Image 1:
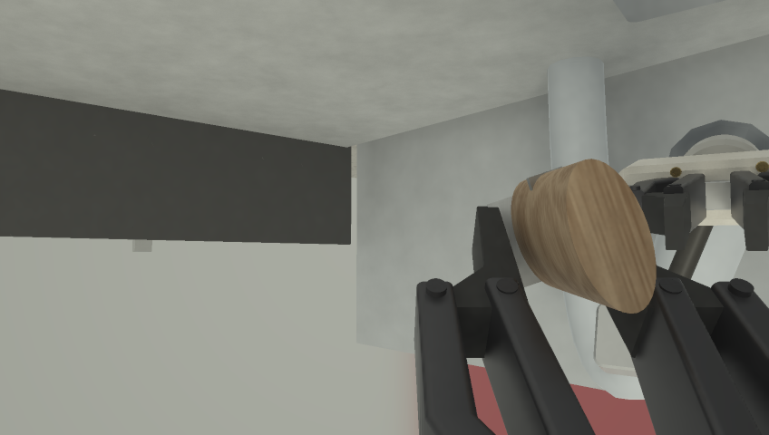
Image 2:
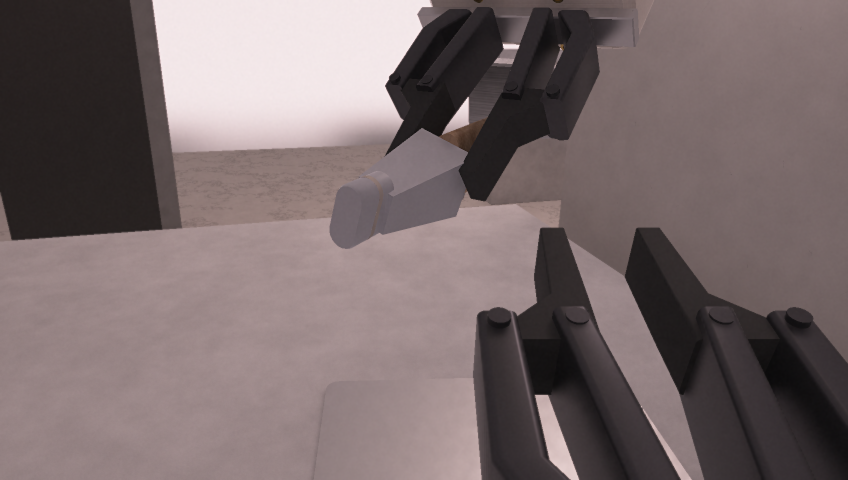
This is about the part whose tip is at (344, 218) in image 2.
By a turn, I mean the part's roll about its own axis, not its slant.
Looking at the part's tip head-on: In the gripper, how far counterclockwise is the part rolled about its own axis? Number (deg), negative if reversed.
-19
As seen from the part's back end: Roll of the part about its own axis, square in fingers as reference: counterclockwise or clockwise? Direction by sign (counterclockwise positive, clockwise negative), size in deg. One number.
19
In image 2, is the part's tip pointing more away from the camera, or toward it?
Toward
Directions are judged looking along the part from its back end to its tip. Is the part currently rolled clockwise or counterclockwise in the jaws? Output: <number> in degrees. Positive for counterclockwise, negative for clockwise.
19
